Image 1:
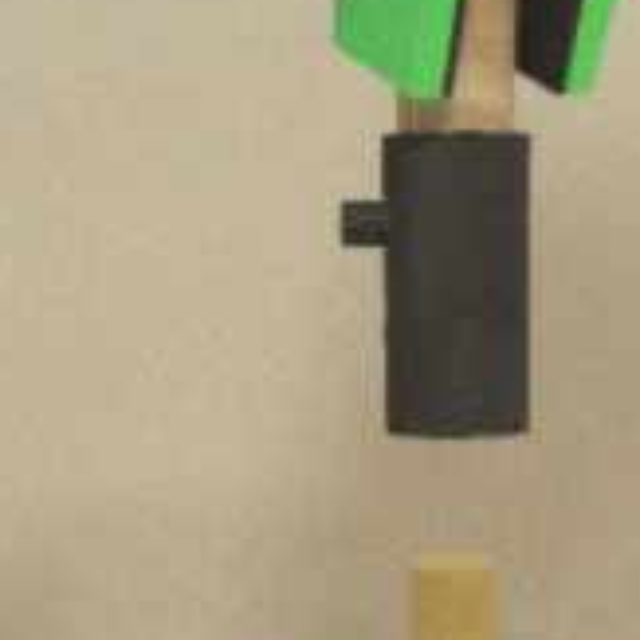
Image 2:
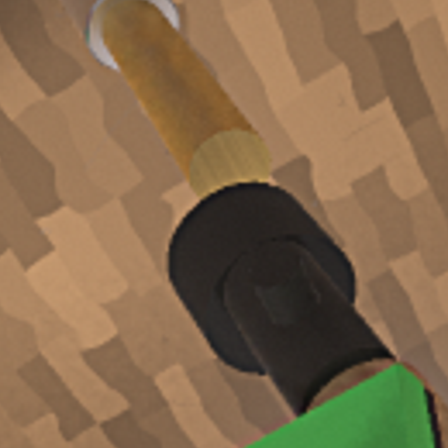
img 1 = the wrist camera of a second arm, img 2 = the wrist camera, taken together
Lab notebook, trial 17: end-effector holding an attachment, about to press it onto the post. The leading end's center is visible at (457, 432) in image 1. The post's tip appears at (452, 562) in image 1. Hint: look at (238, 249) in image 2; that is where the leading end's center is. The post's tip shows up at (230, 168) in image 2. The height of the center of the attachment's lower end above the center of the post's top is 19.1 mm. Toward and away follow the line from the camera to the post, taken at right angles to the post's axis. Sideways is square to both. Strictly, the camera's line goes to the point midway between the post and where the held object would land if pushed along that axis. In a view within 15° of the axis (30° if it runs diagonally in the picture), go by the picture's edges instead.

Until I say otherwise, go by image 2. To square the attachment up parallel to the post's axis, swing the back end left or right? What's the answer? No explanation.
Left
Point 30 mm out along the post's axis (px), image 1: (449, 346)
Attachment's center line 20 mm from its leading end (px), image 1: (456, 279)
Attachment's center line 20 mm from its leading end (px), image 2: (300, 330)
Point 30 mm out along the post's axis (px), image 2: (301, 275)
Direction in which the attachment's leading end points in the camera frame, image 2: [-0.30, -0.63, 0.72]
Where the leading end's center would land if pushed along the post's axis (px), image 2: (199, 184)
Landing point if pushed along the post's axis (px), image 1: (459, 569)
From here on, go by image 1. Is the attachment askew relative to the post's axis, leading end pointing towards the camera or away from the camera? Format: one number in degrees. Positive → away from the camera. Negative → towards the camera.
-4
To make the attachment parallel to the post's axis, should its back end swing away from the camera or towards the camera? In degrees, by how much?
4° towards
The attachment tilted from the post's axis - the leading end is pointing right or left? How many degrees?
0°
